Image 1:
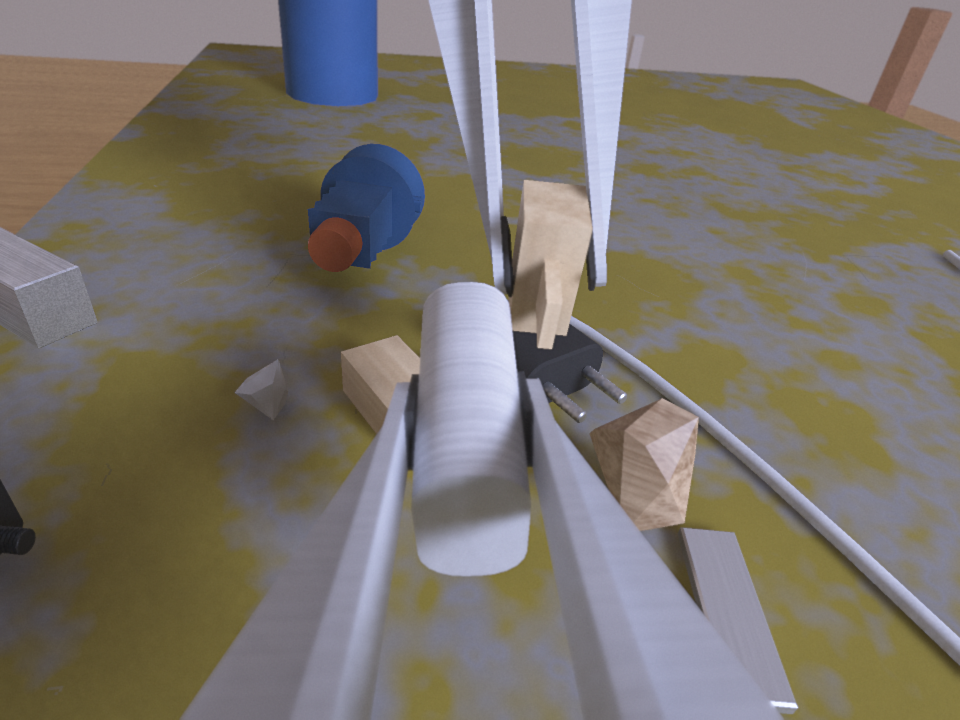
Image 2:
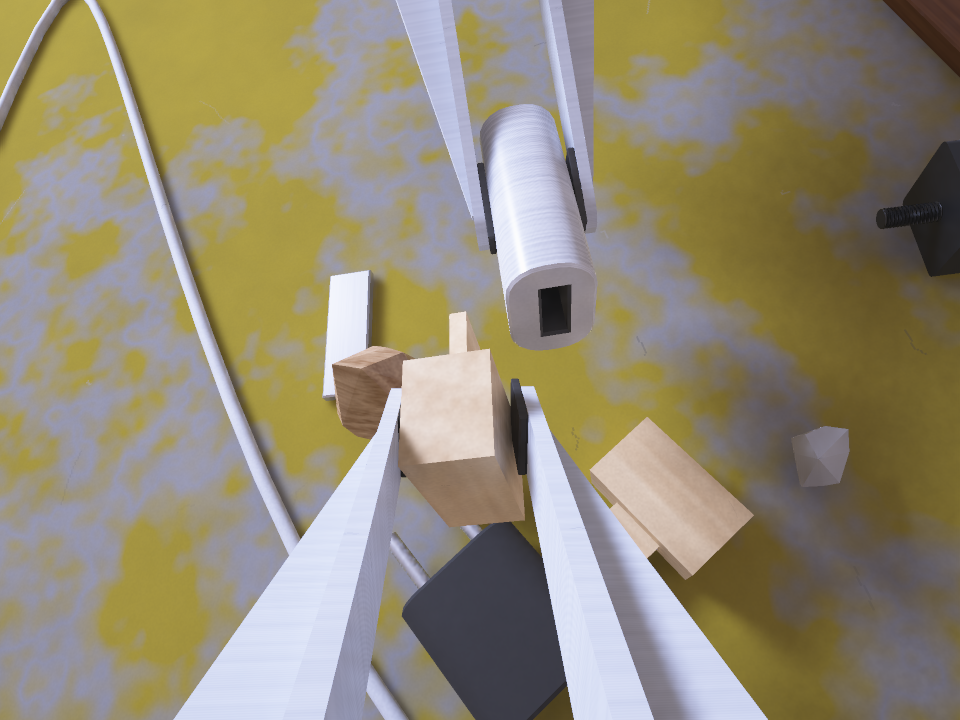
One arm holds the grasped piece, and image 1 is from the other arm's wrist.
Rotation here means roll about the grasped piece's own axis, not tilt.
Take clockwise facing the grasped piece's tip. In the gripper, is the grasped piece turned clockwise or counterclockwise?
Clockwise
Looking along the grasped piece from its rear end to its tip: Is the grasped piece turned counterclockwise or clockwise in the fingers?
Counterclockwise
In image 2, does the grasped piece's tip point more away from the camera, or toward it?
Away
